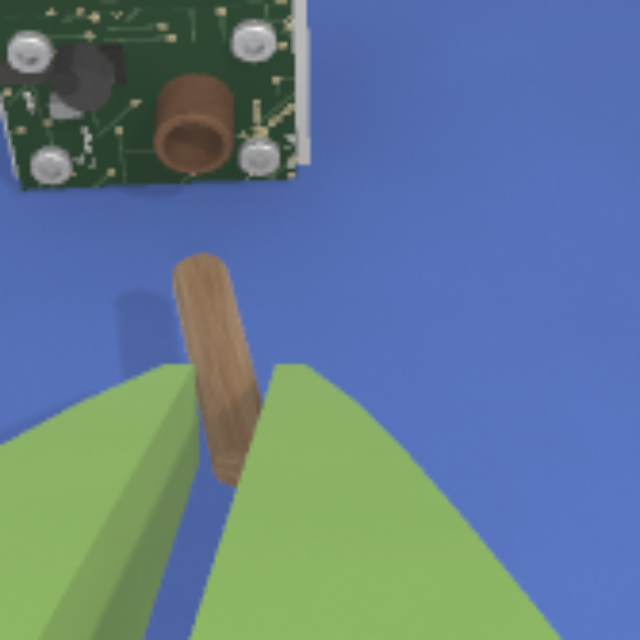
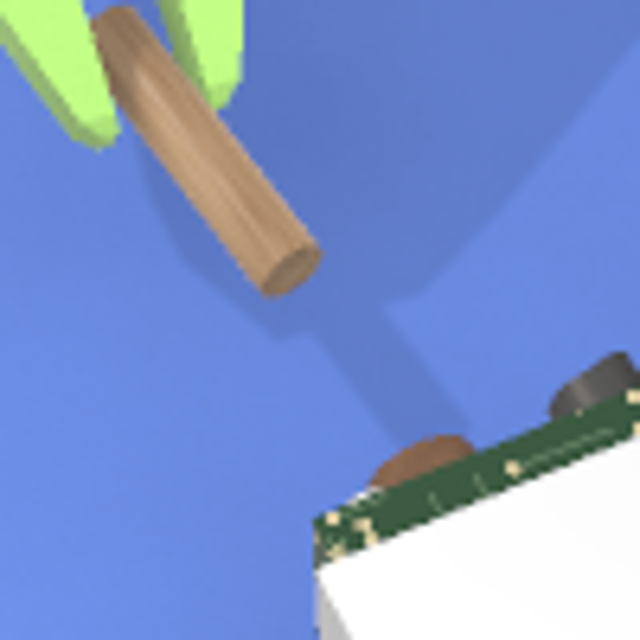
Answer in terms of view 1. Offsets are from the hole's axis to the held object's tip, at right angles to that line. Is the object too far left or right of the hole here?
right
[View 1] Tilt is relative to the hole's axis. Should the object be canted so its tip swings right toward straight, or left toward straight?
Right
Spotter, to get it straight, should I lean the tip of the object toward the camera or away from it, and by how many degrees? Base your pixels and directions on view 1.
Toward the camera, 7°
